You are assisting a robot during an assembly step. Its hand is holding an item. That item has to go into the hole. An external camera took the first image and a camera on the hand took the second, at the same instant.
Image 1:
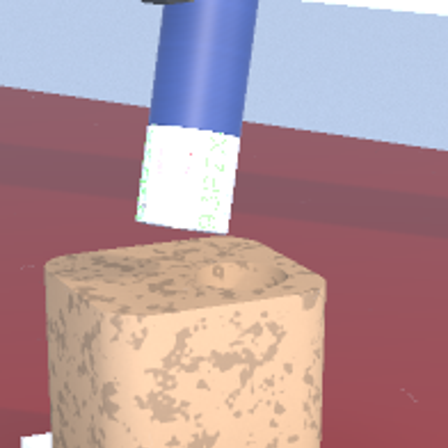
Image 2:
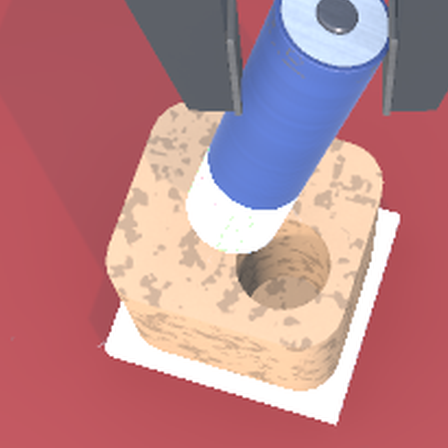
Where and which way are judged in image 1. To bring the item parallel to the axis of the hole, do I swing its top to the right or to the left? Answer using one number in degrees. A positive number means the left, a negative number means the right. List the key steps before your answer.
Tip at [181, 228]
30 mm back along its center line: [201, 74]
If it were straight, that would be at [180, 74]
The difference has a component of 20.6 px to the right
At about 5.18 px/mm, that's 20.6 / 5.18 = 4.0 mm
Its top leans asin(4.0 / 30) = 8° that way, so its tip points to the left
Answer: 8
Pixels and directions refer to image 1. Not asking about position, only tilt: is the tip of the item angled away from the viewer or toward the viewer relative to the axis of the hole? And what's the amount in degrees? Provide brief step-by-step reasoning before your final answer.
If it were straight, the item would be seen about 75° from end-on
It's seen about 91° from end-on
Its top leans 91 - 75 = 16° away from the viewer, so its tip points toward the viewer
Answer: 16 deg toward
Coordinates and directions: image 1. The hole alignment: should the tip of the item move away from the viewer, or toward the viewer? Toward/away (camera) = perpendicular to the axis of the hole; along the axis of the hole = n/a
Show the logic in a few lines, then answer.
Image 1: tip at [181, 228], hole at [241, 275]
Image 2: tip at [233, 210], hole at [283, 263]
Let g be the gap along the axis, d the offset away from image 1's camera, and s the offset to the right in image 1
s ≈ -12.0 mm
In image 1 it looks 9.1 mm out along the axis: 0.96 g + 0.29 d + 0.01 s = 9.1
In image 2 it looks -8.7 mm across the axis (right is positive): 0.73 d + 0.68 s = -8.7
Solving: g = 9.8 mm, d = -0.7 mm
Answer: away
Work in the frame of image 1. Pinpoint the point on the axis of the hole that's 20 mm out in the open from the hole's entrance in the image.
[242, 177]
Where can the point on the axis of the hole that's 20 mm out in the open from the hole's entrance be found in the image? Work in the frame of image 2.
[280, 230]
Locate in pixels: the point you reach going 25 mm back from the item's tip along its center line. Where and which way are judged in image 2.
[266, 148]
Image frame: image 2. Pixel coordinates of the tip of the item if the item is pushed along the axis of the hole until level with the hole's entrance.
[236, 227]
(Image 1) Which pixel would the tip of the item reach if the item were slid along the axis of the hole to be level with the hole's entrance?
[181, 276]
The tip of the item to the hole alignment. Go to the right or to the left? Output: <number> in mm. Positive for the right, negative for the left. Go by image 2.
8.3
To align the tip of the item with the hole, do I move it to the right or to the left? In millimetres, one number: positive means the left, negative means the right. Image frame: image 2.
-8.3
